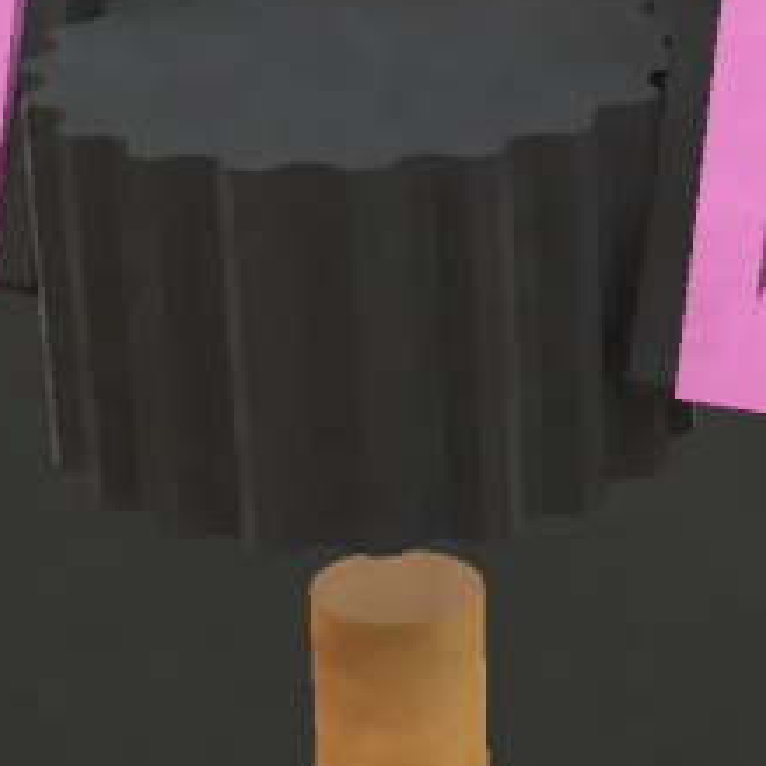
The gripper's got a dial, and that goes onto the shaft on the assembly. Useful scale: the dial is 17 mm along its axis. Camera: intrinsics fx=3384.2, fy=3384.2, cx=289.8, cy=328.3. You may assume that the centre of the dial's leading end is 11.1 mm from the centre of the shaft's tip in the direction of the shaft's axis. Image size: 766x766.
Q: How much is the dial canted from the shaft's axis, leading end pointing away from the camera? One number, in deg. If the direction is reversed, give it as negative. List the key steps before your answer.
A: If it were straight, the dial would be seen about 68° from end-on
It's seen about 65° from end-on
Its tail end leans 68 - 65 = 3° closer to the camera, so its leading end points farther from the camera
Final answer: +3
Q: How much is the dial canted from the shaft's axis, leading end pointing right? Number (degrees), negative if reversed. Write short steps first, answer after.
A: Leading end at (372, 411)
10 mm back along its center line: (361, 209)
If it were straight, that would be at (365, 206)
The difference has a component of 4.5 px left
At about 22.21 px/mm, that's 4.5 / 22.21 = 0.2 mm
Its tail end leans asin(0.2 / 10) = 1° that way, so its leading end points right
Final answer: +1
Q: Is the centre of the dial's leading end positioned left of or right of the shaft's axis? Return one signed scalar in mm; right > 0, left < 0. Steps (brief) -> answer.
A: Leading end at (372, 411), shaft at (396, 586)
Gap along the axis ≈ 11.1 mm
Pushed straight on, it lands at (379, 628)
Its miss has a component of 18.9 px left
Scale that way ≈ 20.86 px/mm
Offset = 18.9 / 20.86 = 0.9 mm
Final answer: -0.9
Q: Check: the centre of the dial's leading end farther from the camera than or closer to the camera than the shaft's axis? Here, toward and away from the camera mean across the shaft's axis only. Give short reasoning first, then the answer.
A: Leading end at (372, 411), shaft at (396, 586)
Gap along the axis ≈ 11.1 mm
Pushed straight on, it lands at (379, 628)
Its miss has a component of 42.1 px closer to the camera
Scale that way ≈ 9.09 px/mm
Offset = 42.1 / 9.09 = 4.6 mm
Final answer: closer
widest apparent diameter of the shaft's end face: 173 px
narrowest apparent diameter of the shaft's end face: 74 px
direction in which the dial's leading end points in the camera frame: [0.06, 0.92, 0.39]
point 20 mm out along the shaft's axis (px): (385, 196)
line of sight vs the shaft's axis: 65 deg
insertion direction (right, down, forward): [0.04, 0.93, 0.36]
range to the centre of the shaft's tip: 16.5 cm
